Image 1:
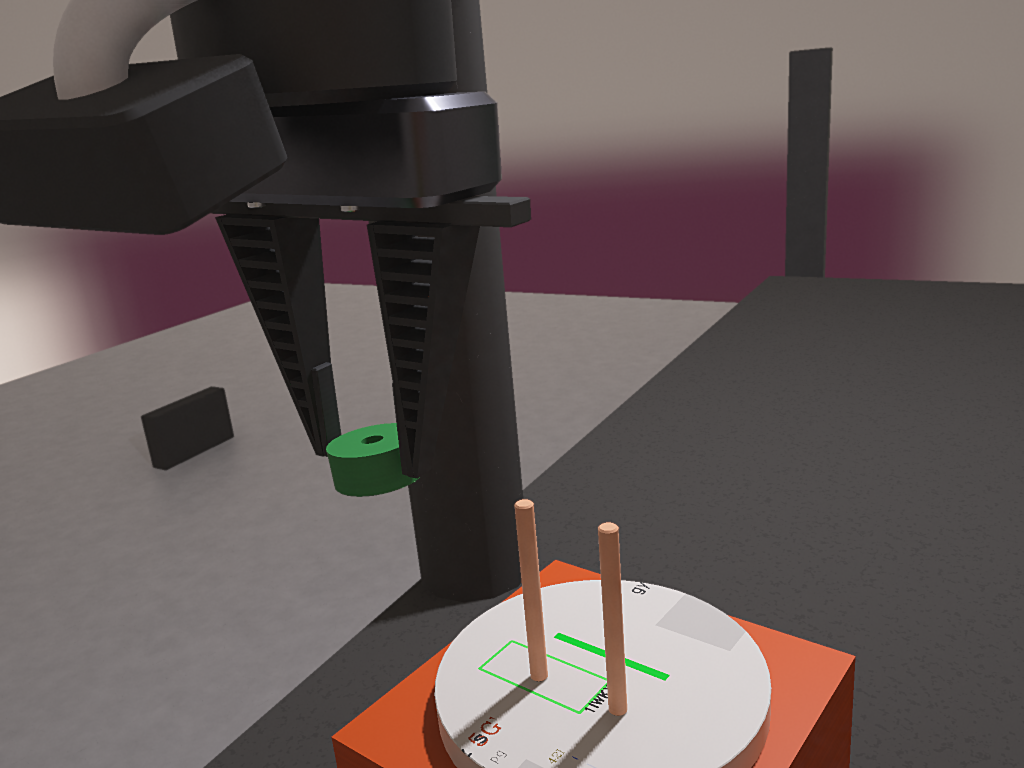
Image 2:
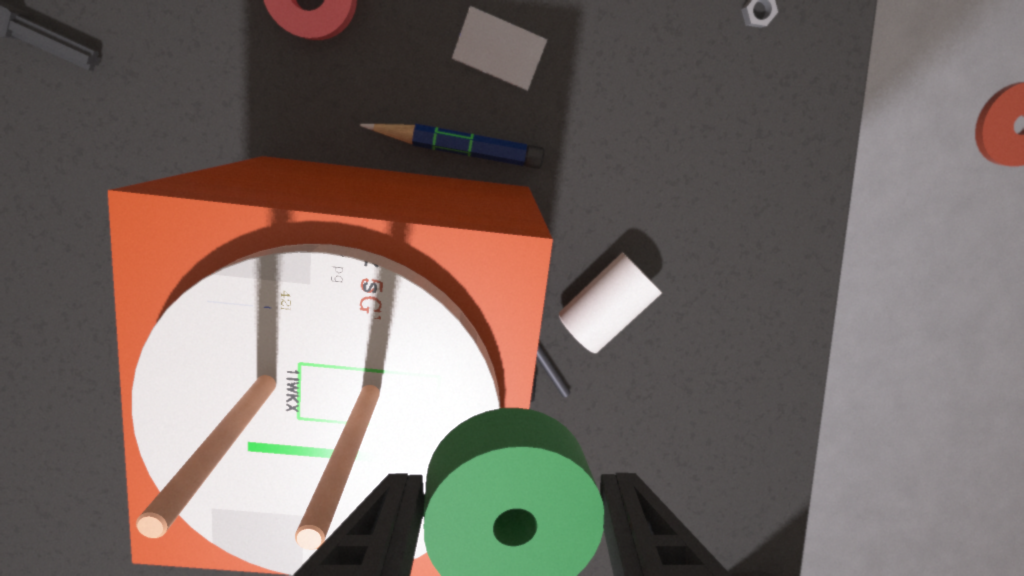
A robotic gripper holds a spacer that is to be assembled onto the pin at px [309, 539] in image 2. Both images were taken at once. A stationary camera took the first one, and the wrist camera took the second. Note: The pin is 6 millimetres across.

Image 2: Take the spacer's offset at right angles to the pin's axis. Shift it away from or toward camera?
Away

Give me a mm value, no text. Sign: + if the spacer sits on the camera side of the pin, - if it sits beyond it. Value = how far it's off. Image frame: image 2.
29.2

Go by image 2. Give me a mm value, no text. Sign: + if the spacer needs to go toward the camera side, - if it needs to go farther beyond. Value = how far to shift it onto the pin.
-29.2

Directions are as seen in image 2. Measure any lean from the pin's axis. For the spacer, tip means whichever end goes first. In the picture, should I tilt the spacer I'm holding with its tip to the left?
No

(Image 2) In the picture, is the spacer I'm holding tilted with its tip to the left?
Yes

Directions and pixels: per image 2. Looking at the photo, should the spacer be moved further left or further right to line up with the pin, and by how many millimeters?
Further left, 33.8 mm

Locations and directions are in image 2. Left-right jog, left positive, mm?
33.8 mm

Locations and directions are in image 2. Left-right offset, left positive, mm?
-33.8 mm
